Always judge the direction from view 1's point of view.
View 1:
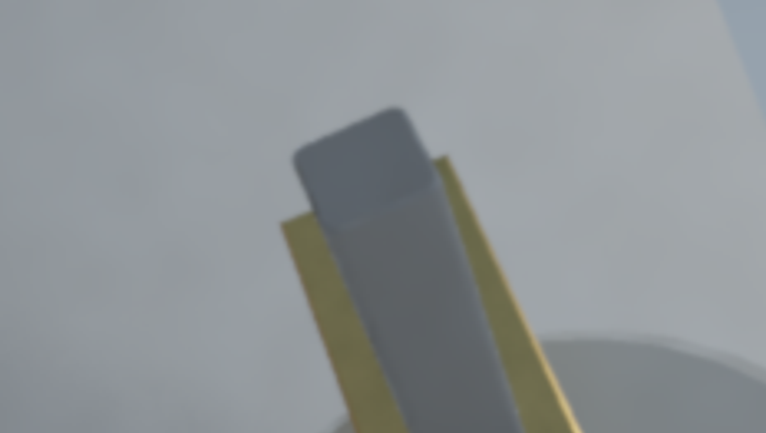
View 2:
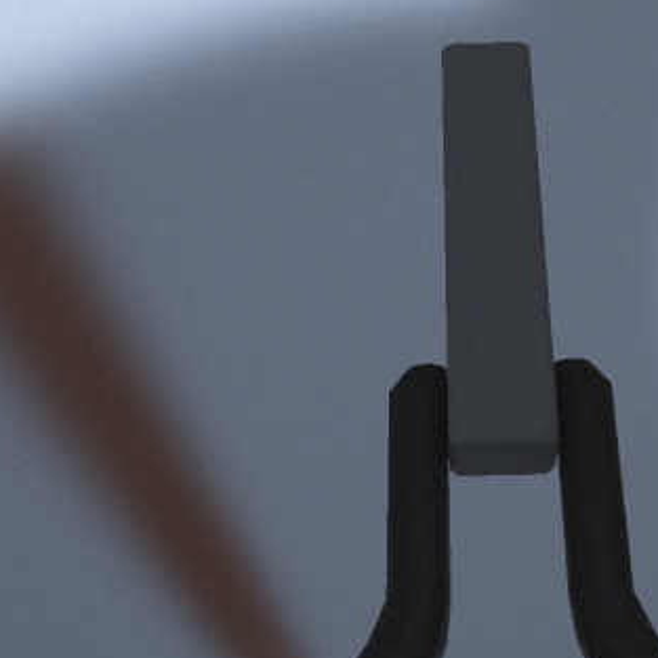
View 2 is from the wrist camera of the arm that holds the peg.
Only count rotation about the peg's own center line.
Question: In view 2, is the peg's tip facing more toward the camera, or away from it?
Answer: away

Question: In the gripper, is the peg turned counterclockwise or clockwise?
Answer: counterclockwise

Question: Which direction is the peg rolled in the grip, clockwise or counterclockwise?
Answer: counterclockwise
